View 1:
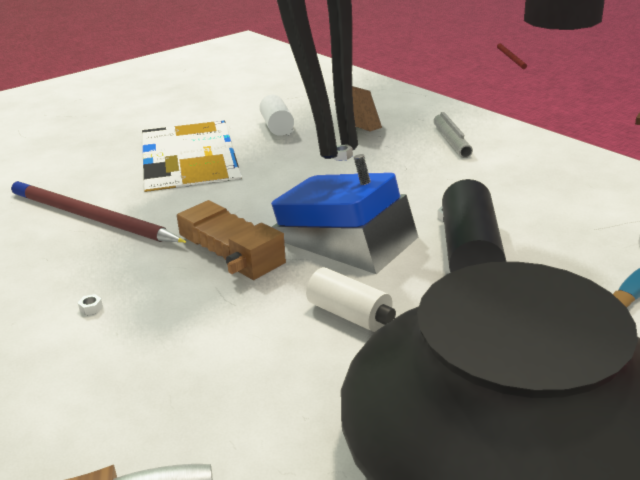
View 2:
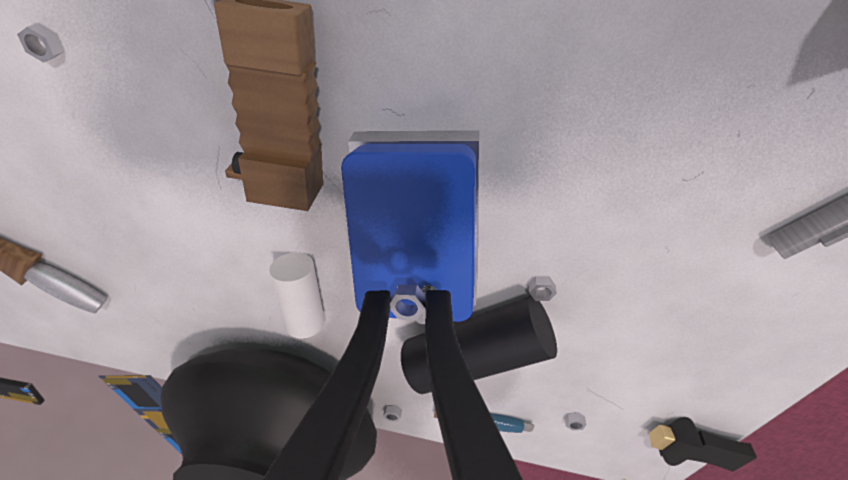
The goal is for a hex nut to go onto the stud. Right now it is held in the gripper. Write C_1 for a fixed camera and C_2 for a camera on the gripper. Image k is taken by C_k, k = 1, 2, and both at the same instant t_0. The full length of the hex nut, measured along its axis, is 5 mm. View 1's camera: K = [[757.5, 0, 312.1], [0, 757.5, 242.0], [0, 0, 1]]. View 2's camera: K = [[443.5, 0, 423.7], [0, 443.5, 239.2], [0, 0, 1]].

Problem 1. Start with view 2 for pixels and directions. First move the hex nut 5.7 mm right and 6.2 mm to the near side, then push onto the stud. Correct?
No. That move goes the wrong way. Swing the hex nut's back end 2 degrees left and 9 degrees to the near side, pivoting on its leading end. Move the hex nut 5.7 mm right and 6.2 mm to the far side. Then slide it straight on.

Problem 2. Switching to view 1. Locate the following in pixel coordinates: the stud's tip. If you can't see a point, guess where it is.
[358, 155]

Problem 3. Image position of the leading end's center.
[342, 157]

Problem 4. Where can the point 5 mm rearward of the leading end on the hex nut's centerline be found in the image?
[341, 148]

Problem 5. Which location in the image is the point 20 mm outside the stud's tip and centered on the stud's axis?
[349, 118]

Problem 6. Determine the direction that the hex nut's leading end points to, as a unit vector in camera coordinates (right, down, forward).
[0.14, 0.88, 0.45]

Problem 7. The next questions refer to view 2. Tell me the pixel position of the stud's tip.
[422, 316]

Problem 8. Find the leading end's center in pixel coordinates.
[409, 296]

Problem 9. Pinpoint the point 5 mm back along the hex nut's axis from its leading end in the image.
[406, 307]

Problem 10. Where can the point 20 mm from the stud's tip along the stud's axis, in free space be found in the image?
[412, 357]

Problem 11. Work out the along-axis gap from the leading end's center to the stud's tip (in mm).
0.9

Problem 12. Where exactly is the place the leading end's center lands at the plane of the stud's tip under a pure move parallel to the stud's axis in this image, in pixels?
[409, 295]

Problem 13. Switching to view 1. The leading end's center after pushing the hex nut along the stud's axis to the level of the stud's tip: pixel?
[343, 159]

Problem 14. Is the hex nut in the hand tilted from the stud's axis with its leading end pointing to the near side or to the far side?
Far side
